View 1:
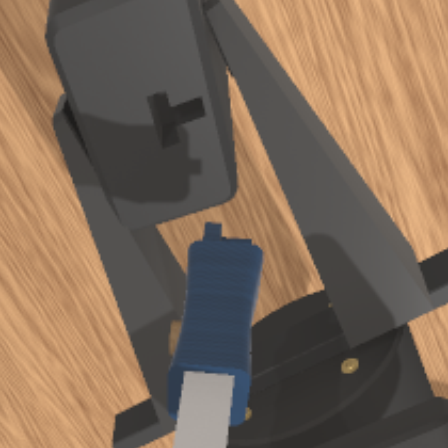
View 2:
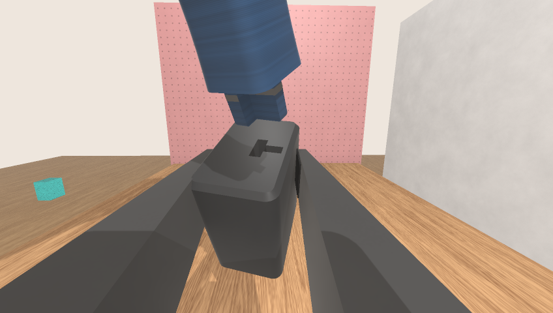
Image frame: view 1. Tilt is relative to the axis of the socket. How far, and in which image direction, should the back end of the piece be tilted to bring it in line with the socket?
8° to the right
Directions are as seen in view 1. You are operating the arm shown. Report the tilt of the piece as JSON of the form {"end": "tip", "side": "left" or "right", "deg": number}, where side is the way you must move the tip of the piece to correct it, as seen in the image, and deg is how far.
{"end": "tip", "side": "left", "deg": 8}
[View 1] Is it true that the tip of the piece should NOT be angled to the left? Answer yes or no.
no
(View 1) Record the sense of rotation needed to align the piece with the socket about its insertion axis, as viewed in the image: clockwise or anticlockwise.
anticlockwise
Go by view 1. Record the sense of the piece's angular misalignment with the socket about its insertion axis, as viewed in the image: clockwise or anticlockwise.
clockwise
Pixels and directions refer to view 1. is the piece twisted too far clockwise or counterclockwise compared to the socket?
clockwise
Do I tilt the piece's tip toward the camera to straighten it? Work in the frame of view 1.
No.
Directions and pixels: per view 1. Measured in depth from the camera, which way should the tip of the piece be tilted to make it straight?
Away from the camera
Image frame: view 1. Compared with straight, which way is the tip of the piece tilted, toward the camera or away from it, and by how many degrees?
Toward the camera, 5°
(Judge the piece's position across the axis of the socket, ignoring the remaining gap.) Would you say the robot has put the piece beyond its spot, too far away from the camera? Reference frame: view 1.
Yes
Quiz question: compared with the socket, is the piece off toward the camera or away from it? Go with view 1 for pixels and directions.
Away from it
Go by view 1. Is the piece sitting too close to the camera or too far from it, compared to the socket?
Too far
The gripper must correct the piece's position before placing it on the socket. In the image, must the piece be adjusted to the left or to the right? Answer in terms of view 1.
To the left
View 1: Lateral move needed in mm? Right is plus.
-9.5 mm
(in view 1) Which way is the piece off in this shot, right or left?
It's off to the right.
